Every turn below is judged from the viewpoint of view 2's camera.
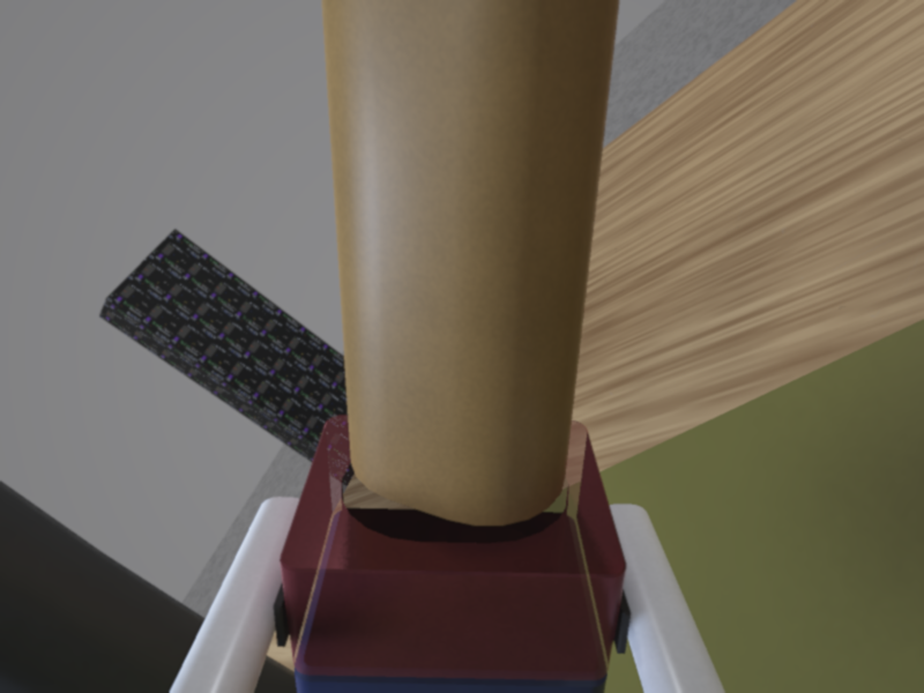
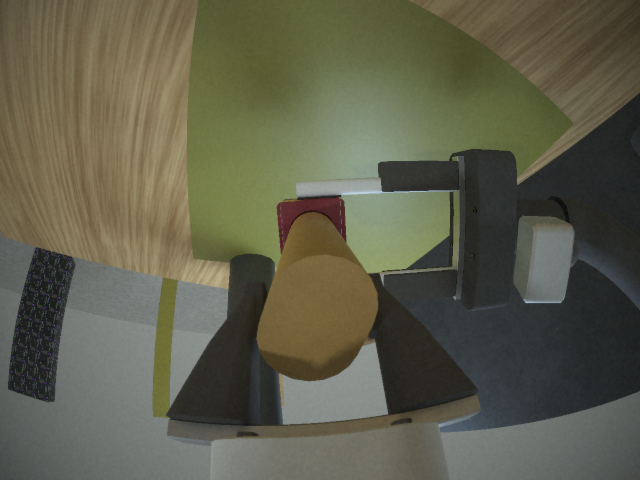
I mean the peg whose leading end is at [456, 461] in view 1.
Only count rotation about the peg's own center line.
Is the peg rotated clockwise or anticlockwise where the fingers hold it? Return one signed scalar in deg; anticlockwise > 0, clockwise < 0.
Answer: -25

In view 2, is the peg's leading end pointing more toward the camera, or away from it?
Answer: Away
